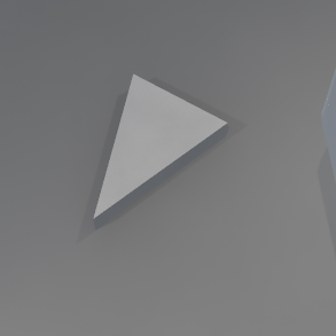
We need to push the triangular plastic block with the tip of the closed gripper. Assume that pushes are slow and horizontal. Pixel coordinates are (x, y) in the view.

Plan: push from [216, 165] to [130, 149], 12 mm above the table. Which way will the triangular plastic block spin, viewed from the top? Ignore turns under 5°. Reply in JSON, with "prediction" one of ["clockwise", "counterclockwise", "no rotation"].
{"prediction": "clockwise"}
